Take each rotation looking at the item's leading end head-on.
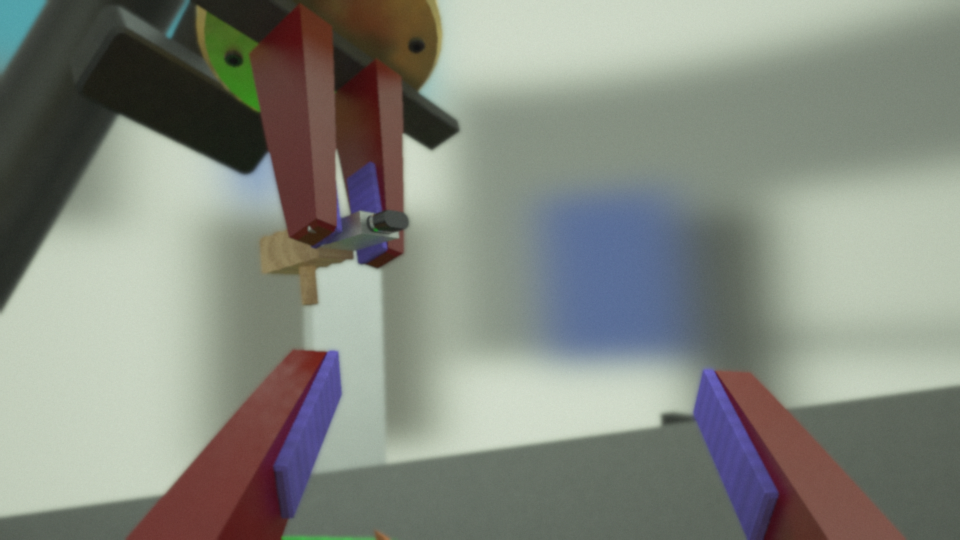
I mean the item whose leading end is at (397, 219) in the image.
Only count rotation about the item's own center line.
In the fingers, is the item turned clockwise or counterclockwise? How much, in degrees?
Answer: counterclockwise, 13.0 degrees

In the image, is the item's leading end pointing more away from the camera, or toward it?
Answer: toward
